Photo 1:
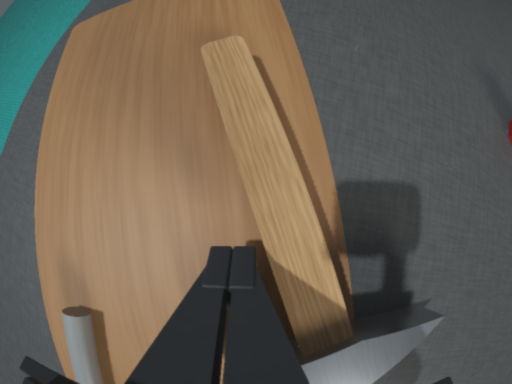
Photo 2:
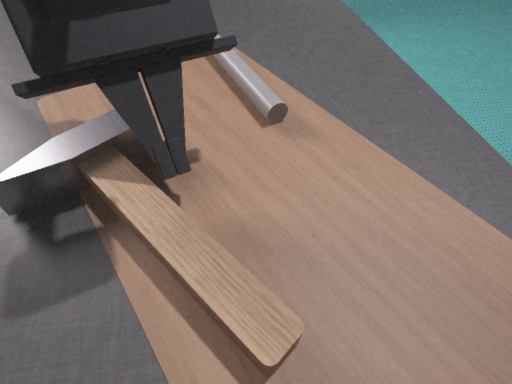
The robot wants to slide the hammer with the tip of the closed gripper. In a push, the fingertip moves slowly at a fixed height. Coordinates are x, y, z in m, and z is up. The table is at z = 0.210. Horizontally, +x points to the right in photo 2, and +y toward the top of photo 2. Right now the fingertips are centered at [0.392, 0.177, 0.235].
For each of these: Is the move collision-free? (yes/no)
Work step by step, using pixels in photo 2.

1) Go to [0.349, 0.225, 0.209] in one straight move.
Path of the gripper's tip: [176, 174] to [139, 152]
Height above the table: 0.025 m to -0.001 m
After 0.035 m, a finger hits the hammer at [122, 132].
Answer: no
